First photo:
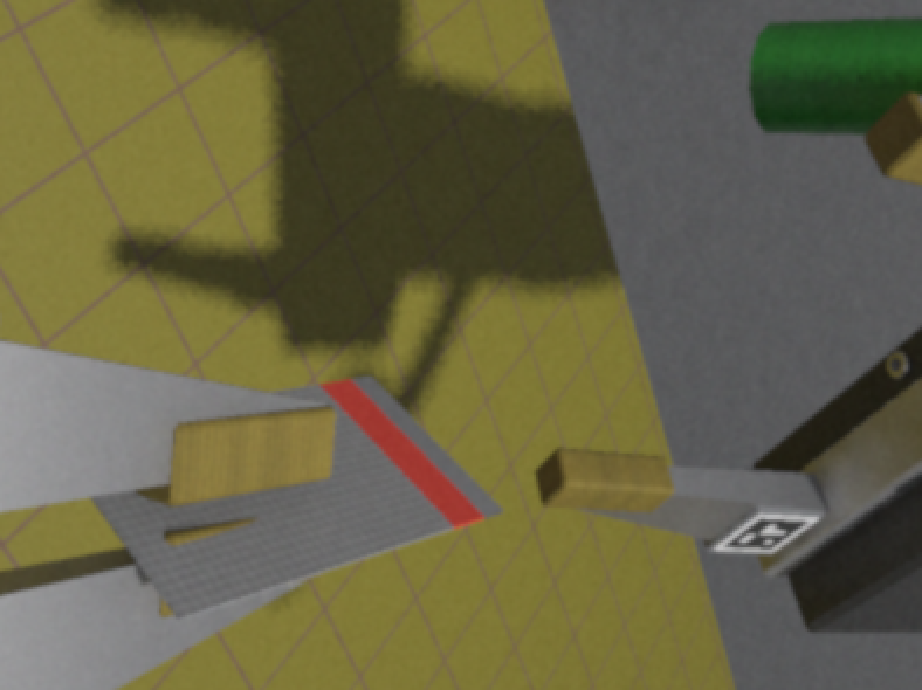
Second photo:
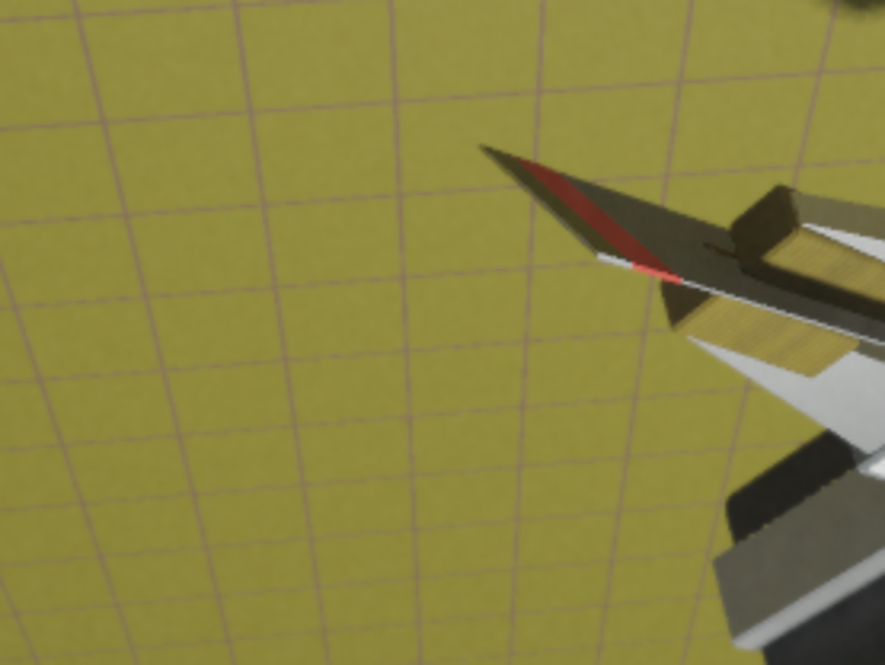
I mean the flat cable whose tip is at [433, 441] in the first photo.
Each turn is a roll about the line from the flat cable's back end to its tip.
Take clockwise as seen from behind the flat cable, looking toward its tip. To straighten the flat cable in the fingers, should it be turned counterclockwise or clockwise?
counterclockwise

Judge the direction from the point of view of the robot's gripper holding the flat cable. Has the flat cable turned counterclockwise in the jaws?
no
